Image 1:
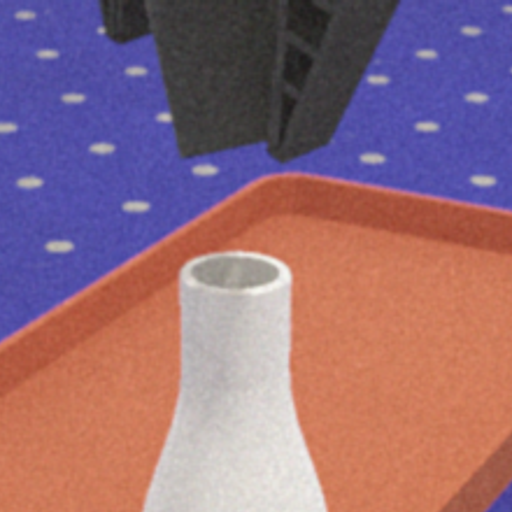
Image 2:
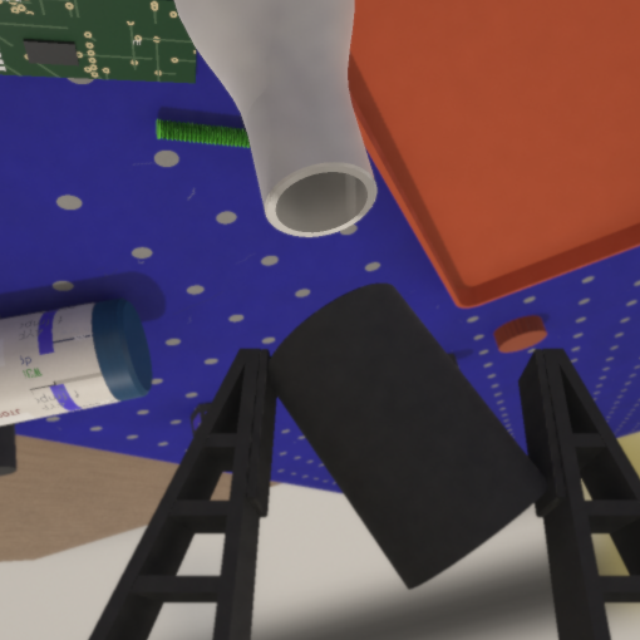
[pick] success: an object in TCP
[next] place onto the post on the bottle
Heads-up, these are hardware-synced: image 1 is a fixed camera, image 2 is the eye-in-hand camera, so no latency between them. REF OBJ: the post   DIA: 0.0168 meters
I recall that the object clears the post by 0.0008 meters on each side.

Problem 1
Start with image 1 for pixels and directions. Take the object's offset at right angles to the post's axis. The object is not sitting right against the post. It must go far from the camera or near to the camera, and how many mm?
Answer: Far from the camera, by 2.4 mm.
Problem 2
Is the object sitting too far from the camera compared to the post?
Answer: No
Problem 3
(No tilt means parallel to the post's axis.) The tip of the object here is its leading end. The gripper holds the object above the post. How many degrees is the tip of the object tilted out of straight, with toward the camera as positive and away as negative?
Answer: +17°
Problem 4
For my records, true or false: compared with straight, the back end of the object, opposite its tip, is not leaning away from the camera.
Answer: False
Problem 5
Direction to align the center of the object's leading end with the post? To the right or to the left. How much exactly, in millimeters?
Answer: left, 2.2 mm
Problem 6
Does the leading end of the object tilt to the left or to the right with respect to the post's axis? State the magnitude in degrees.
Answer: right, 12°
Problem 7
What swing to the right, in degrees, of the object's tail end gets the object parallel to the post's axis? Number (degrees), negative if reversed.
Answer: 12
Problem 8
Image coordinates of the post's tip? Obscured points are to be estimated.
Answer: (235, 272)
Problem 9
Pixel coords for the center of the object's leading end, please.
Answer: (250, 144)
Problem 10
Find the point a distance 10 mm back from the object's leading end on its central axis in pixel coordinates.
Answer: (236, 74)
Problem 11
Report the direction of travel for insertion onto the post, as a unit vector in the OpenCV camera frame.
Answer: [-0.02, 0.84, 0.54]
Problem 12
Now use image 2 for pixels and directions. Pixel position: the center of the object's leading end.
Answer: (331, 335)
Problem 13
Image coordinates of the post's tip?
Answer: (322, 204)
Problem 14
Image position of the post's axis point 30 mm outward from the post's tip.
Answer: (372, 394)
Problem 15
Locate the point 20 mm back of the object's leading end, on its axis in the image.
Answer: (421, 457)
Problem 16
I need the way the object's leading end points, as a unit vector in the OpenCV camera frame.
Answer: [-0.57, -0.78, 0.25]
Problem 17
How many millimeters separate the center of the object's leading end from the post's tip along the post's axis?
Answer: 20.6 mm
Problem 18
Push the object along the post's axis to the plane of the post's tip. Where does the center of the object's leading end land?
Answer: (300, 209)
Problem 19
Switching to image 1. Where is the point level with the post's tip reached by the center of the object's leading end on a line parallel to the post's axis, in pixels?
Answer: (249, 278)
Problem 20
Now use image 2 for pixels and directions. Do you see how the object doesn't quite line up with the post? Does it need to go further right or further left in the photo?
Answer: It needs to go further right.
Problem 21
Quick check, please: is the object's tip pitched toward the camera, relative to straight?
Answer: Yes
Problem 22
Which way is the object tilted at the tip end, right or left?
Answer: Left
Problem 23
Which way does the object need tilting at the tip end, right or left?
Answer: Right
